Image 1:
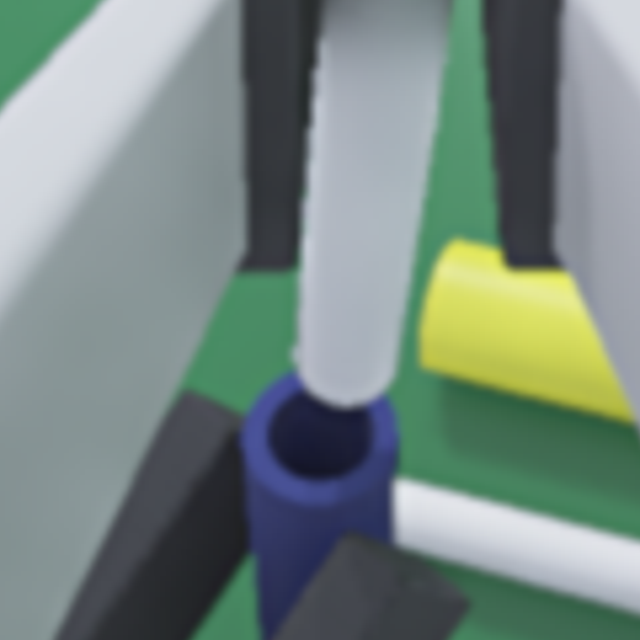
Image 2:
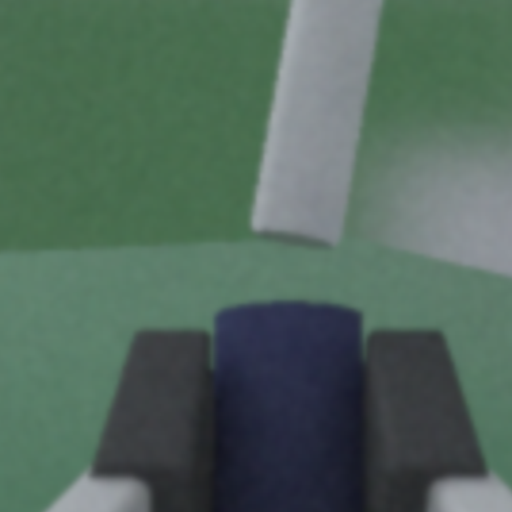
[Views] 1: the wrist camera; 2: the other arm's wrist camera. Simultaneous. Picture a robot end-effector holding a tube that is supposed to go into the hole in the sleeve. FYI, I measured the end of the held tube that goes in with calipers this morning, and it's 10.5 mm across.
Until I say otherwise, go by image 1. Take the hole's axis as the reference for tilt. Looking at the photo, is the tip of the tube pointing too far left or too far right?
It's pointing too far left.
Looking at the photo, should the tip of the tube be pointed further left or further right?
It should be pointed further right.
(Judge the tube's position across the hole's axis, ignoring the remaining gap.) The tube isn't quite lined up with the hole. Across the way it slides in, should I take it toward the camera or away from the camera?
toward
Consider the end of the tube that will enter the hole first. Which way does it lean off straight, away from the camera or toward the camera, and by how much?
Away from the camera, 11°
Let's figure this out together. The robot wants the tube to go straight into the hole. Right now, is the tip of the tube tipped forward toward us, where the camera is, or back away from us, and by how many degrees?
Back away from us, 11 degrees.
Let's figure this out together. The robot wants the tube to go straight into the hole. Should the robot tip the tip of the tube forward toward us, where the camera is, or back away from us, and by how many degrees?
Forward toward us, 11 degrees.
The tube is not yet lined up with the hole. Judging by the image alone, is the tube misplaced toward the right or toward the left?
Toward the right
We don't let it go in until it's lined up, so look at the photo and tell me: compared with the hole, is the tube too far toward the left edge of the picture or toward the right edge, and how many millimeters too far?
Toward the right edge, 3 mm
